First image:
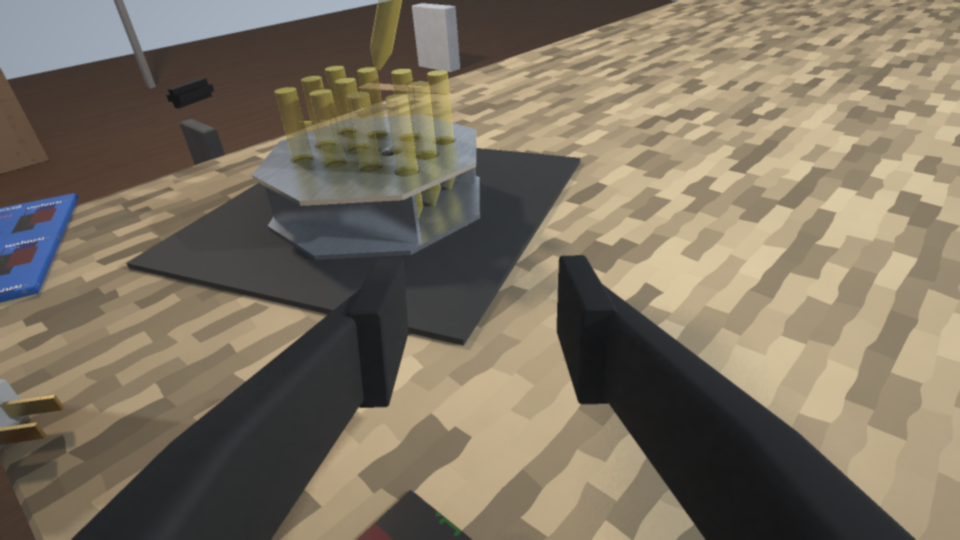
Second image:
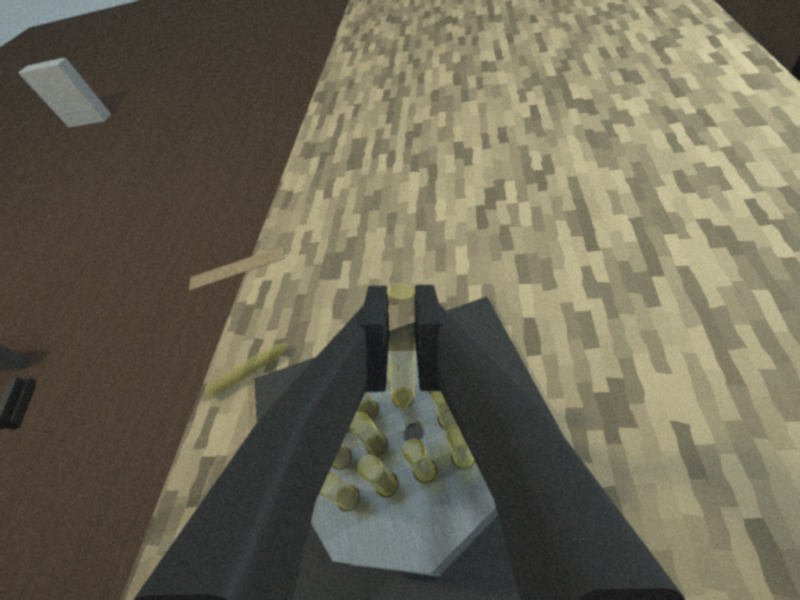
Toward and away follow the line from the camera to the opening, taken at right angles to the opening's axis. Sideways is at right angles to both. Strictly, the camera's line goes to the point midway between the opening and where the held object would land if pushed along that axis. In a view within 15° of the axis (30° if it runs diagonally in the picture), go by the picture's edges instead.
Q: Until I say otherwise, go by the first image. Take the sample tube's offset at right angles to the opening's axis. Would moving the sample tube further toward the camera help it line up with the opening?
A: No

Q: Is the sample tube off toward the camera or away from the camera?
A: toward the camera

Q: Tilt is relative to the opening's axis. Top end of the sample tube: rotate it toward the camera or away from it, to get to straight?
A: Toward

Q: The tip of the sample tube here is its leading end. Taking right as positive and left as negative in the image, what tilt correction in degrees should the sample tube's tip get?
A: 20°
